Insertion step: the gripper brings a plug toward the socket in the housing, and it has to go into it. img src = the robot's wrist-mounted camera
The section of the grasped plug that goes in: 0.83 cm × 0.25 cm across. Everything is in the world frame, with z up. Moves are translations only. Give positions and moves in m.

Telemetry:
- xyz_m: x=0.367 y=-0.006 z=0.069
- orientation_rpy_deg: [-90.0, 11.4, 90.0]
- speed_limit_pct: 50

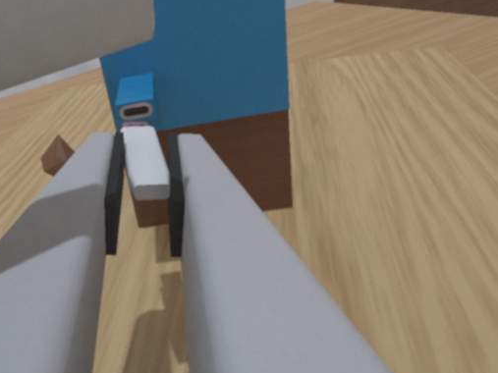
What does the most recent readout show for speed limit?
50%
